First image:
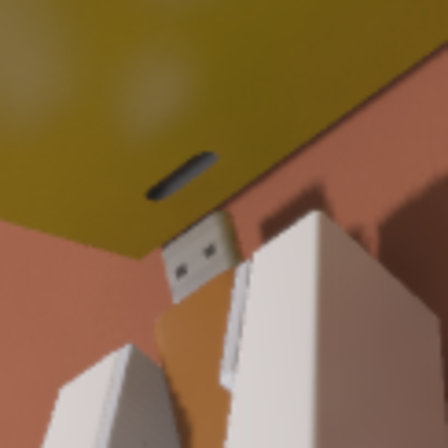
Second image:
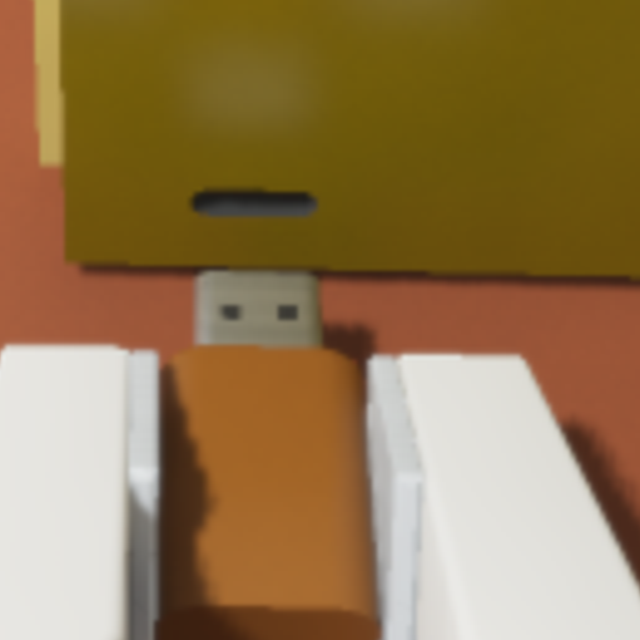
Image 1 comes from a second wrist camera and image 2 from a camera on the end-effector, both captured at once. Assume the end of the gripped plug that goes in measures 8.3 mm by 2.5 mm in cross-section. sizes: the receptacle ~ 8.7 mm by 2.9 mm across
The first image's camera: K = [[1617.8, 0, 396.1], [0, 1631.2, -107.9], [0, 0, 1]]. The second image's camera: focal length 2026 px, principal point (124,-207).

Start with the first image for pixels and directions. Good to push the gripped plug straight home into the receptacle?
Yes. It's lined up and straight, so slide it straight in.
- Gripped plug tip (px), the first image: (196,232)
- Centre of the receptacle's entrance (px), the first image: (181,176)
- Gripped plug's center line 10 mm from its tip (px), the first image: (221,329)
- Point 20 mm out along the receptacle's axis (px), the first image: (230,368)
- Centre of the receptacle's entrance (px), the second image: (253,203)
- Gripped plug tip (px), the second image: (256,280)
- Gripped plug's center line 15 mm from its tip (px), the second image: (263,488)
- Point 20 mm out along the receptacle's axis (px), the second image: (260,470)
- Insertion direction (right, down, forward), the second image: [0.03, -0.66, 0.75]
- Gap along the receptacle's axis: 6.2 mm
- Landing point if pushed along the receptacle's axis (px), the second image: (254,203)
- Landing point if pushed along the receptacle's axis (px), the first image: (181,176)
